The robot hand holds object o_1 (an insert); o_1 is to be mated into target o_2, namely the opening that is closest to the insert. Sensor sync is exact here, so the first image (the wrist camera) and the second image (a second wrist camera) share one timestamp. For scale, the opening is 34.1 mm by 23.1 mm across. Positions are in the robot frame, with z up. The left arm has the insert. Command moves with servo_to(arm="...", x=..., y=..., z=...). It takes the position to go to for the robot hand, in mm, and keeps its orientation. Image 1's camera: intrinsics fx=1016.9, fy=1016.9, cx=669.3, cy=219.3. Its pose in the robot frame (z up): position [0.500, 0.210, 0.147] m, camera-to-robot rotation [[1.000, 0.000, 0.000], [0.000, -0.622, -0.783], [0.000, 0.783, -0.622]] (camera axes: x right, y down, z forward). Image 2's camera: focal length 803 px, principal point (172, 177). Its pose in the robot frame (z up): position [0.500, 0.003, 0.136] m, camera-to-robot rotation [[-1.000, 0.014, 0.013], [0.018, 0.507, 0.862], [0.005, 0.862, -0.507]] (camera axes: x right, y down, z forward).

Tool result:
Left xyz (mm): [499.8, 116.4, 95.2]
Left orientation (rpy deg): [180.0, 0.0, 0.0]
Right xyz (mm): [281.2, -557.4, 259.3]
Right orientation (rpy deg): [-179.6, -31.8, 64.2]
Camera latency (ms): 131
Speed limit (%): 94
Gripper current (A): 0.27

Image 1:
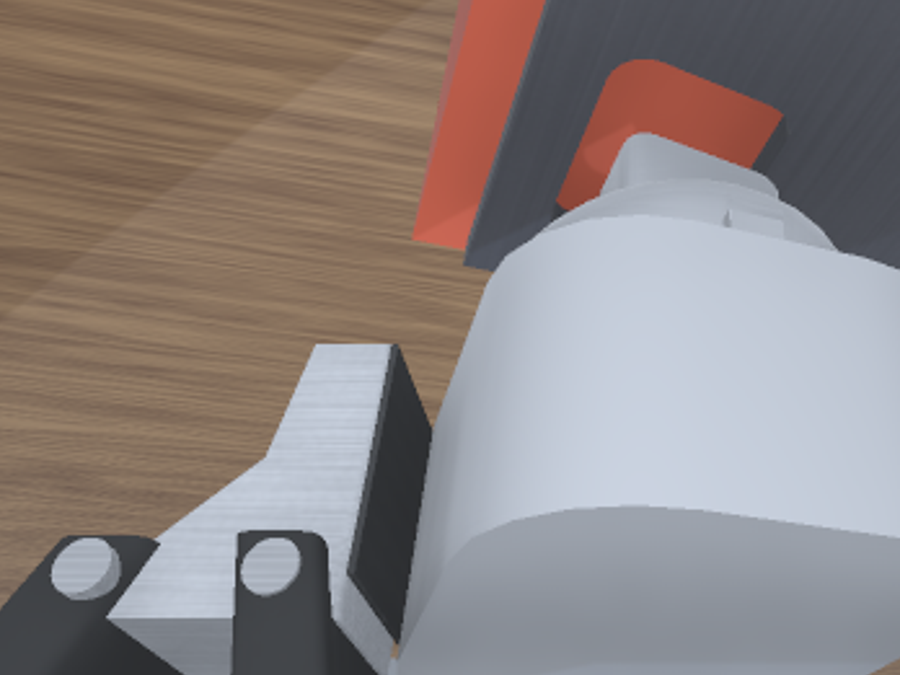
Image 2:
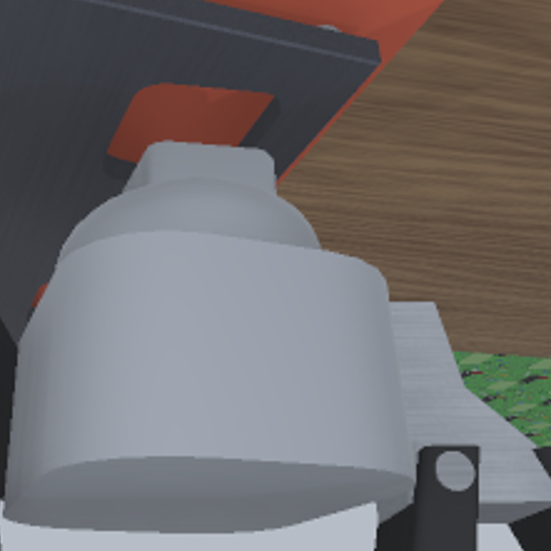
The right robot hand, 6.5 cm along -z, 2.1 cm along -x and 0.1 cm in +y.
servo_to(arm="right", x=260.2, y=-556.4, z=194.3)

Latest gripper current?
0.27 A

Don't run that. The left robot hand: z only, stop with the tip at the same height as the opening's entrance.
servo_to(arm="left", x=499.8, y=116.4, z=86.8)
